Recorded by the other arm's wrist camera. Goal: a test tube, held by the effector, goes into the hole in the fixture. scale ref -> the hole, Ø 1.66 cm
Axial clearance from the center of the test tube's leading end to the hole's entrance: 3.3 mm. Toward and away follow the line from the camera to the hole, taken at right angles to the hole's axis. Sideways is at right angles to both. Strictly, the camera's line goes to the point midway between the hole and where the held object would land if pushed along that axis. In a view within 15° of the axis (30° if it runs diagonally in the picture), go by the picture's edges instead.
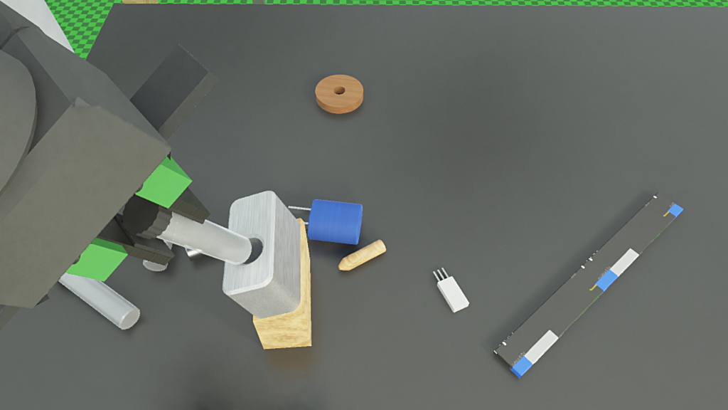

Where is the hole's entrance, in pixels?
(247, 249)
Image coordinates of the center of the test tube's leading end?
(240, 250)
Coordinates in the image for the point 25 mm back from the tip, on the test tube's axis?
(211, 239)
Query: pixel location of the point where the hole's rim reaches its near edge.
(256, 256)
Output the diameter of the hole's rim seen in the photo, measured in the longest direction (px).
30 px
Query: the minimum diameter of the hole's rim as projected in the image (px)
22 px
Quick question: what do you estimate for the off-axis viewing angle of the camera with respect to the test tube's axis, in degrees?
37°
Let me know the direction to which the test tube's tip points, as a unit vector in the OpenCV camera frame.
[0.36, 0.30, 0.88]
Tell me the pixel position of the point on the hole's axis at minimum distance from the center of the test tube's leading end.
(245, 246)
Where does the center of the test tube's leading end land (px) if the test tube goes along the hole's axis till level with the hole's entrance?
(243, 253)
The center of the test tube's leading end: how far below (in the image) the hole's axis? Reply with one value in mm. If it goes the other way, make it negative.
4
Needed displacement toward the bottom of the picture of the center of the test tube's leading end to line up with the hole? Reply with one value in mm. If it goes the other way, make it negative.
-4
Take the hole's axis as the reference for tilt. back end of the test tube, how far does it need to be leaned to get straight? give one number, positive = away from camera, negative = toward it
+9°
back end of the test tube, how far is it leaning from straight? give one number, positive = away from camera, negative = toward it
-9°
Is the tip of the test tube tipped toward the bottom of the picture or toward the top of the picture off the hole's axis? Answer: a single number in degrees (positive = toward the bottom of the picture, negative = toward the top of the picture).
-12
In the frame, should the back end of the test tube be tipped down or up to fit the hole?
up
